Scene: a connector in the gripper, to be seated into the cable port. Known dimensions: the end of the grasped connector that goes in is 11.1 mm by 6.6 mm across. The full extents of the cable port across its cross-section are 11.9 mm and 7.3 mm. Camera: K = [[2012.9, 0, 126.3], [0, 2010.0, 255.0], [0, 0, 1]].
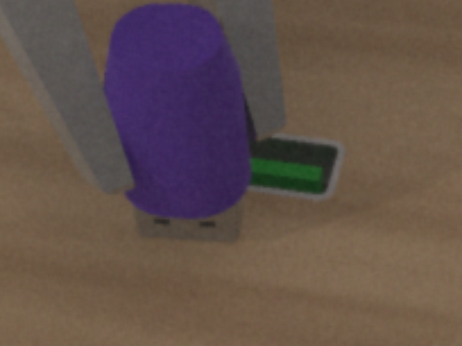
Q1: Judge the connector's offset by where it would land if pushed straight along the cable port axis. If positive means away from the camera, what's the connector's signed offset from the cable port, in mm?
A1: -6.3 mm
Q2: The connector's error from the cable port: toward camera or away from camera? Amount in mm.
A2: Toward camera, 6.3 mm.
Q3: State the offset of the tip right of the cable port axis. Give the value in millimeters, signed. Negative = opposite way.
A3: -10.3
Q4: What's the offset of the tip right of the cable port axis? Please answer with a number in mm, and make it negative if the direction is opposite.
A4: -10.3
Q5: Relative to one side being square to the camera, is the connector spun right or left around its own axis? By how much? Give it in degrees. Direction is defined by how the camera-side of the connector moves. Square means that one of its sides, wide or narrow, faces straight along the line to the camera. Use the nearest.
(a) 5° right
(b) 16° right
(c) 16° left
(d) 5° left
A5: c
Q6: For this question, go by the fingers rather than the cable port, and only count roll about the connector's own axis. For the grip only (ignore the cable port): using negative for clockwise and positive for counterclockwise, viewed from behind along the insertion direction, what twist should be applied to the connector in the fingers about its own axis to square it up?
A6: 32°
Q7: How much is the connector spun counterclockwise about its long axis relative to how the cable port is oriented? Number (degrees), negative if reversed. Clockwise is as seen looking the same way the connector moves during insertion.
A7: 6
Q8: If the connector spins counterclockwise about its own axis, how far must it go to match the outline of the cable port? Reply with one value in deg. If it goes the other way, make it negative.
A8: -6
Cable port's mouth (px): (280, 164)
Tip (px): (192, 217)
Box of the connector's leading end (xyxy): [136, 191, 247, 244]
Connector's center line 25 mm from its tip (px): (168, 57)
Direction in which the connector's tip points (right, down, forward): [0.12, 0.62, 0.77]
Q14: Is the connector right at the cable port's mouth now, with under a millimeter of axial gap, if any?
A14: Yes
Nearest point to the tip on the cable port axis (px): (280, 163)
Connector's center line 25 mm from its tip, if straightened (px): (168, 57)
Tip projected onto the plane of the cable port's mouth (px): (192, 218)
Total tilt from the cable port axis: 0°
